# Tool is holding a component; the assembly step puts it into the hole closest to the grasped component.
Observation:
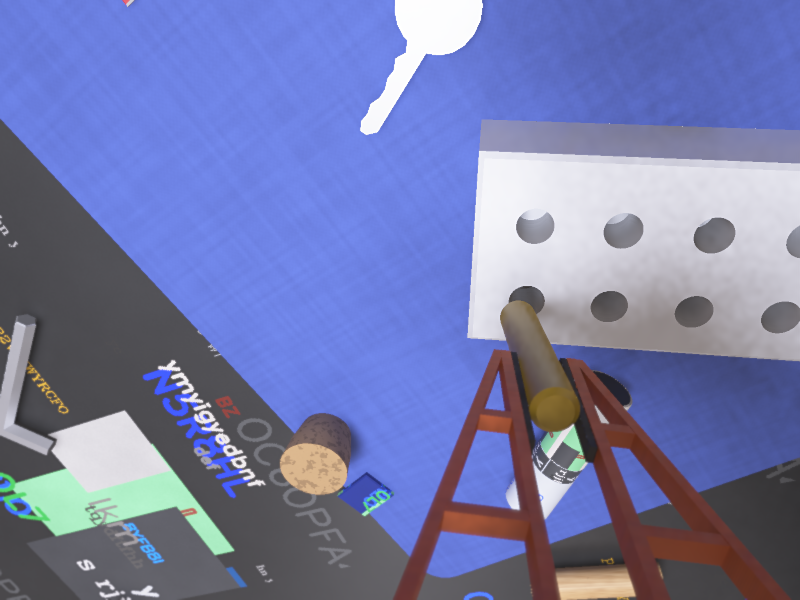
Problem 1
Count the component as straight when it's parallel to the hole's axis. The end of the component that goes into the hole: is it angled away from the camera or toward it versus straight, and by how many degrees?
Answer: Away from the camera, 10.9°
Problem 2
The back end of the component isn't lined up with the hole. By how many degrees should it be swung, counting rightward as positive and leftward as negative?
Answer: -6.4°
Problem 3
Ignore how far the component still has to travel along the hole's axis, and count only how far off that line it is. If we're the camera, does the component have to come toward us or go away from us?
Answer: toward us
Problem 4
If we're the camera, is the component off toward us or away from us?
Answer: away from us
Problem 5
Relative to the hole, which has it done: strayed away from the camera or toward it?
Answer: away
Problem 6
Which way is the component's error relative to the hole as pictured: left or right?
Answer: Left
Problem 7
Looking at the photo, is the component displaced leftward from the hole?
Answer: Yes
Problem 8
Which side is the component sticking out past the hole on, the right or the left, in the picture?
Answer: left
